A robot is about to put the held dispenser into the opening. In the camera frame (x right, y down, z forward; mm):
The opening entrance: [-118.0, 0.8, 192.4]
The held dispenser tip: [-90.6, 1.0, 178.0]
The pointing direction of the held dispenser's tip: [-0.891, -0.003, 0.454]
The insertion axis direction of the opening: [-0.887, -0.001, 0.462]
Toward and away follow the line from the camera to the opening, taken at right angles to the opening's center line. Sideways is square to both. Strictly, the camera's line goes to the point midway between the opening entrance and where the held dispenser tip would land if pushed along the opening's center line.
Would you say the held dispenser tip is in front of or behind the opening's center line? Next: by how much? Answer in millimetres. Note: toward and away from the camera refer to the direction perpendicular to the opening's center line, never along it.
0 mm
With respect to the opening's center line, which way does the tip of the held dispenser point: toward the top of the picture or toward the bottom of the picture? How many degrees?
0°
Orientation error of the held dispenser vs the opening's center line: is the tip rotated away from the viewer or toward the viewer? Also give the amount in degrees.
toward, 1°
